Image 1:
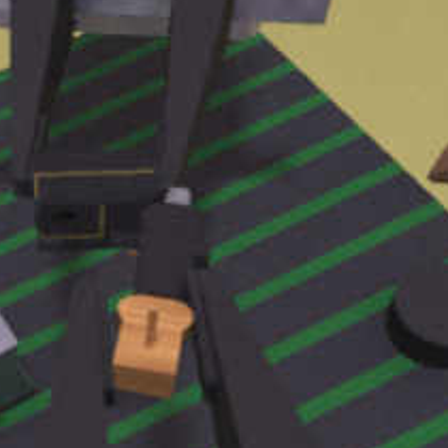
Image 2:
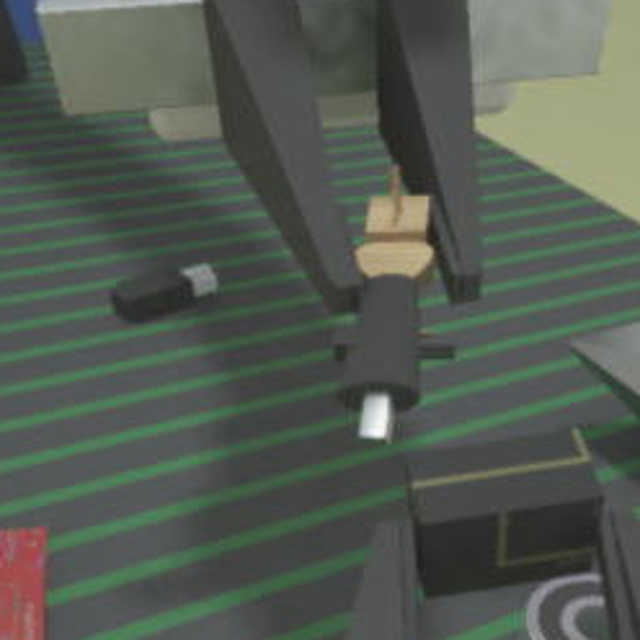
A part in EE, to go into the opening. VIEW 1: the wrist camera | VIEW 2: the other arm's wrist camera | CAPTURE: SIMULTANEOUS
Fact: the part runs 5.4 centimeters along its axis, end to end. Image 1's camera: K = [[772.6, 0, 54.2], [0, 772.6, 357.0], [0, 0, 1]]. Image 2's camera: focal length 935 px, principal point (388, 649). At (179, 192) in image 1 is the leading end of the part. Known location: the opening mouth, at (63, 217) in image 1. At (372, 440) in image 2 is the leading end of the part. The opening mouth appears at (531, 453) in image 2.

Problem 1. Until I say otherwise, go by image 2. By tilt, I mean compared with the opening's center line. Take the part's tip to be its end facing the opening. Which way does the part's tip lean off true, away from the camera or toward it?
Away

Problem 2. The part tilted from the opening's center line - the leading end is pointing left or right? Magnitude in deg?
15° left

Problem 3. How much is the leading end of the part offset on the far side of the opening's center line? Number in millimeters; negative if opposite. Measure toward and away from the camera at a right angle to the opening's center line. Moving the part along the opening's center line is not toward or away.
-11

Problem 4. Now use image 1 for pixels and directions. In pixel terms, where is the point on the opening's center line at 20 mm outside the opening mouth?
(66, 284)

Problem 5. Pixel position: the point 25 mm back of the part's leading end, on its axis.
(164, 268)

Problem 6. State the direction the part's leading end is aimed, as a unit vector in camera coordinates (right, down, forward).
[0.22, -0.71, 0.67]

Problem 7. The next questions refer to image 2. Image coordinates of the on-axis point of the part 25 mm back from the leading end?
(387, 324)

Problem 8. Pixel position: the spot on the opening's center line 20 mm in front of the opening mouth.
(502, 372)

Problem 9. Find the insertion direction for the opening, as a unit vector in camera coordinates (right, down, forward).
[0.15, 0.79, -0.59]

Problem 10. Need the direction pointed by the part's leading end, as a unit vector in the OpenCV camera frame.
[-0.08, 0.86, -0.50]

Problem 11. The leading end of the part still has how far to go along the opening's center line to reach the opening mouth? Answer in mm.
1 mm

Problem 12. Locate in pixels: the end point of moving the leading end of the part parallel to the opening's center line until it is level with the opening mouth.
(373, 443)

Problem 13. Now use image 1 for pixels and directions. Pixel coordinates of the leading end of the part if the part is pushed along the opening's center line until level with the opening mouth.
(179, 189)

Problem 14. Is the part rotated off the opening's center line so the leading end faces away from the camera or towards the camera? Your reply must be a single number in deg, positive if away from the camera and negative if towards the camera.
+7

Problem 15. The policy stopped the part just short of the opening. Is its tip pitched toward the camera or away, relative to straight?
Its tip is pitched away from the camera.
